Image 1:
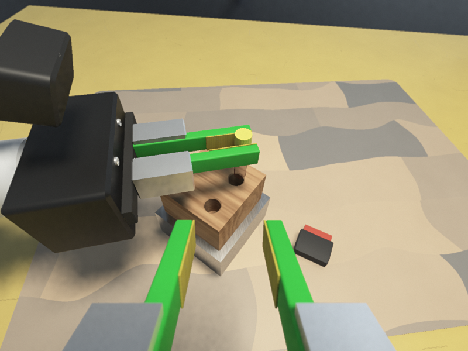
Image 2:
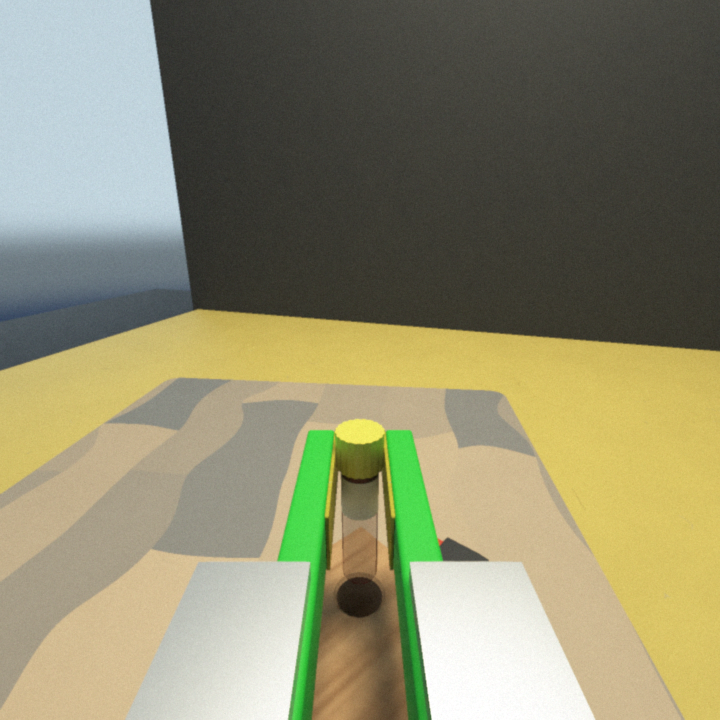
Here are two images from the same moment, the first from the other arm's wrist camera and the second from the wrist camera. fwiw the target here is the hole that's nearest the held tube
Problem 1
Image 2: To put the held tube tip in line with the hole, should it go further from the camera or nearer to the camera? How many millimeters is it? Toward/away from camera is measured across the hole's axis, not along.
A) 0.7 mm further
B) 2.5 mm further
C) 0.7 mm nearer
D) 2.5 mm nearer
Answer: D

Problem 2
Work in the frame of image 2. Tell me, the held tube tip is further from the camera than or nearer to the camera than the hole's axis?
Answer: further
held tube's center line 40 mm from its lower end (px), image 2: (359, 448)
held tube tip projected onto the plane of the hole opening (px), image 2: (359, 586)
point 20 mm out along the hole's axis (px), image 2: (359, 537)
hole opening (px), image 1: (236, 179)

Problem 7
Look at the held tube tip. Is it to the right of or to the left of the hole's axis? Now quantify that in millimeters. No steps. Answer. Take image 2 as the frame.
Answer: right, 0.1 mm
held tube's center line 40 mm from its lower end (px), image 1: (243, 139)
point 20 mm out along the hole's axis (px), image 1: (237, 163)
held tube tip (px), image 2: (359, 571)
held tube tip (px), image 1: (239, 174)
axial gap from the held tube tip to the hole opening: 5.6 mm
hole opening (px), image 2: (359, 593)
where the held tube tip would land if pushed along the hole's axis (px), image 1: (239, 178)
